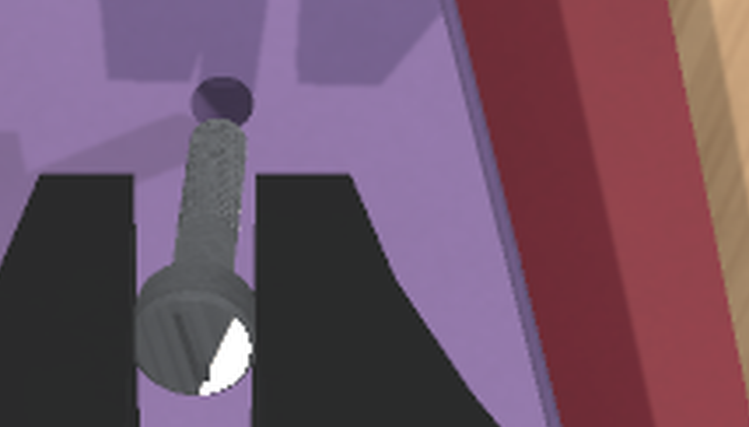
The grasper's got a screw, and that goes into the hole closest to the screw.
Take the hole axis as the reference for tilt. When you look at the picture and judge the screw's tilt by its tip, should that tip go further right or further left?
The tip should go further left.
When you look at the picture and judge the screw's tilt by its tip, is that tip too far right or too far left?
The tip is too far right.
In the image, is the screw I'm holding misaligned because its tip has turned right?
Yes
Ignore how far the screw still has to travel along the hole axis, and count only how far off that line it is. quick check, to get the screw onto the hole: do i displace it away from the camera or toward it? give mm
toward the camera, 1.0 mm
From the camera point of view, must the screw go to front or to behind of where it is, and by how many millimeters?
To front, 1.0 mm
